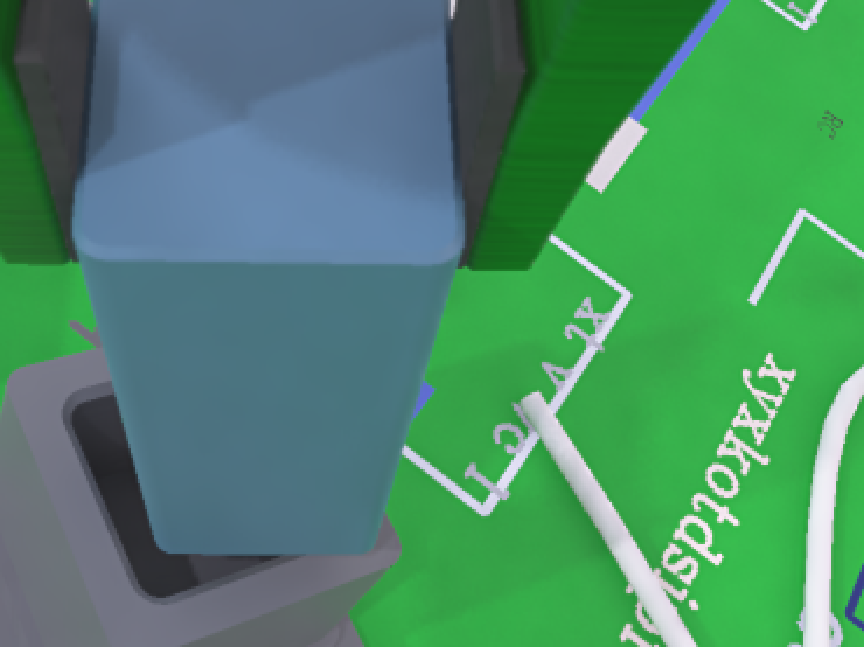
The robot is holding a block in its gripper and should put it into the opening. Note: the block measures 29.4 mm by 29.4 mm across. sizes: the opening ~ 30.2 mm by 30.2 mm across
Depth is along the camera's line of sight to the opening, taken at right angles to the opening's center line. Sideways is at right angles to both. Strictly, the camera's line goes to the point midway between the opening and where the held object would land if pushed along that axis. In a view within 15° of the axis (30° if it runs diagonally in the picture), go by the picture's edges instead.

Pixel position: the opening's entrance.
[207, 466]
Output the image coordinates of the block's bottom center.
[266, 451]
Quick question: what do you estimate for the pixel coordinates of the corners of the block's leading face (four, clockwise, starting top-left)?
[168, 357], [366, 359], [371, 551], [159, 549]
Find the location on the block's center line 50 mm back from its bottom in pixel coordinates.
[268, 277]
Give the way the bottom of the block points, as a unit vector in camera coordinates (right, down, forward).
[-0.03, 0.42, 0.91]
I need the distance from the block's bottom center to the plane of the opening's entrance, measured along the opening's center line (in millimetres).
5 mm
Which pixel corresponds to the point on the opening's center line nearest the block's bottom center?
[216, 449]
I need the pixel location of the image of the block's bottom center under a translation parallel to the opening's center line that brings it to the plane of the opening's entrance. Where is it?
[256, 468]
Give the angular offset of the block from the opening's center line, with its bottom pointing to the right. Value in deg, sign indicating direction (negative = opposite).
11
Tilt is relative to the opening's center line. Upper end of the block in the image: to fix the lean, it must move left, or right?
right
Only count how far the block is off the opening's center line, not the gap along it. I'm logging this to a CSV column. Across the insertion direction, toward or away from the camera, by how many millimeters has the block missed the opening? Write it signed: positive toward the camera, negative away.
-4
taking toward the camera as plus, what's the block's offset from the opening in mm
-4 mm
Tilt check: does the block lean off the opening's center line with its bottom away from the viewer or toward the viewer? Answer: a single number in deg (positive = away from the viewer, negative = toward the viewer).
13
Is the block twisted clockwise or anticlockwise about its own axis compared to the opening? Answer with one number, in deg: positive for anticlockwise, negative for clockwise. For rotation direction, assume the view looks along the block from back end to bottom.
-25
